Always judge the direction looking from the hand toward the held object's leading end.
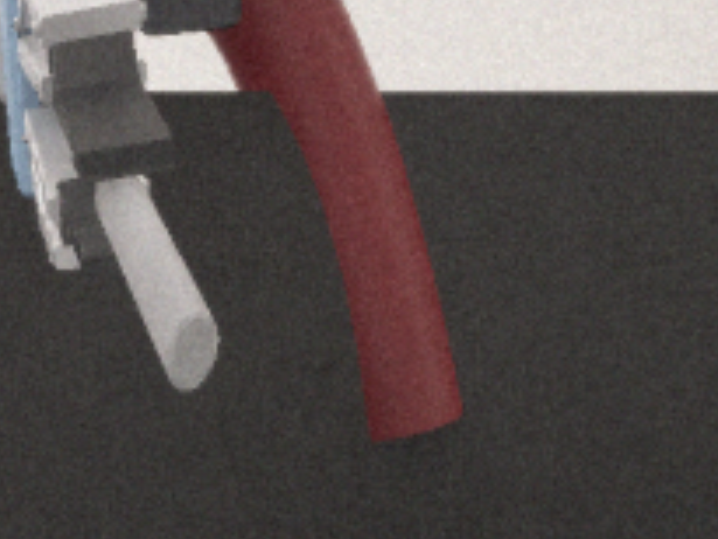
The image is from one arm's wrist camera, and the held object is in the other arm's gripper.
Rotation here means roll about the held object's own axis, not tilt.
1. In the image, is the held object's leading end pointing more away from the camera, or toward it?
Toward
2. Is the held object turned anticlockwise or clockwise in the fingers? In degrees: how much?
Anticlockwise, 8°
